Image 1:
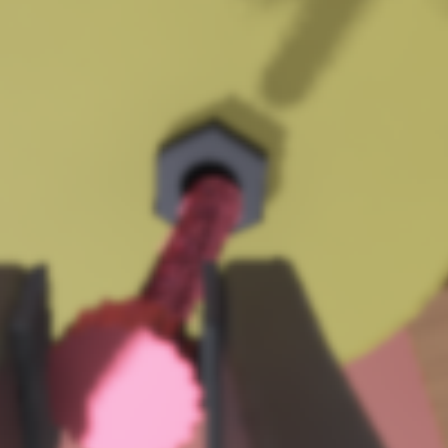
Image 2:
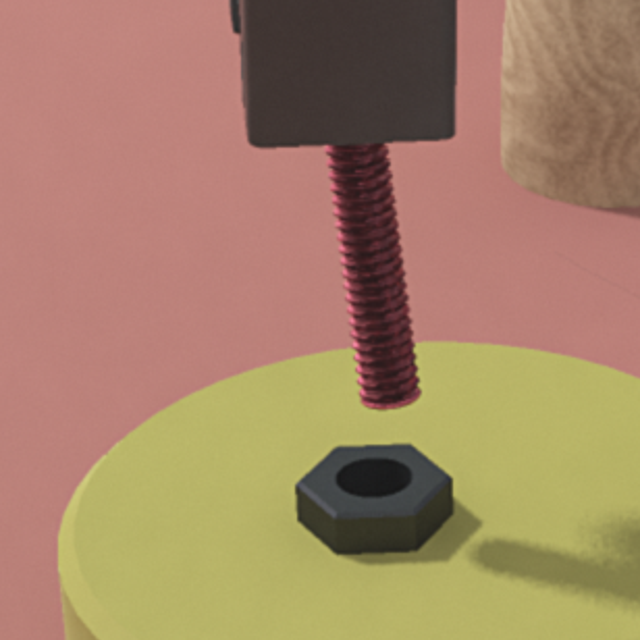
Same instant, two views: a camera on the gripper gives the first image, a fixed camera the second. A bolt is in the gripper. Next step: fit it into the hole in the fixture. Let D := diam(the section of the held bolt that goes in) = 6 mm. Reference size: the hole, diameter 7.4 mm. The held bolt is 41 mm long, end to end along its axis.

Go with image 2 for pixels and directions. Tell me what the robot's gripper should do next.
Swing the bolt's rear end 5° to the right and 9° nearer to the camera, pivoting on its tip. Move the bolt 0.19 cm to the left and 0.11 cm further from the camera. Then slide it straight in.

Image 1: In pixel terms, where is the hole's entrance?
(209, 189)

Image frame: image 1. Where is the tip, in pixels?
(216, 202)

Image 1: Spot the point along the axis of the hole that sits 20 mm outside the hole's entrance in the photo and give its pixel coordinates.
(200, 253)

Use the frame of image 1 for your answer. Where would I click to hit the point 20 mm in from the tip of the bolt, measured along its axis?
(175, 284)

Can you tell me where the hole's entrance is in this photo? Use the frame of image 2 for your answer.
(374, 477)

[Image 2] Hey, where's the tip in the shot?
(390, 399)

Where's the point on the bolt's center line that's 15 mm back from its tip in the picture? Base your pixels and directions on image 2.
(370, 250)

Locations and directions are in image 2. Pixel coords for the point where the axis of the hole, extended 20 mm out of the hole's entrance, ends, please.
(366, 295)

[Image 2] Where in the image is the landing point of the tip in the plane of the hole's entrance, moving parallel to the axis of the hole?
(394, 482)

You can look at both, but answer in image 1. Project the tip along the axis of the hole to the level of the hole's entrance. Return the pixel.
(220, 174)

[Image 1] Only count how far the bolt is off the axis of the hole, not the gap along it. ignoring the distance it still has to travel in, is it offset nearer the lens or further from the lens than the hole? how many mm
nearer the lens, 2.0 mm

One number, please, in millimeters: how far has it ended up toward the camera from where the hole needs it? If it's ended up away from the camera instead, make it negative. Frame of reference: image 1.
+2.0 mm
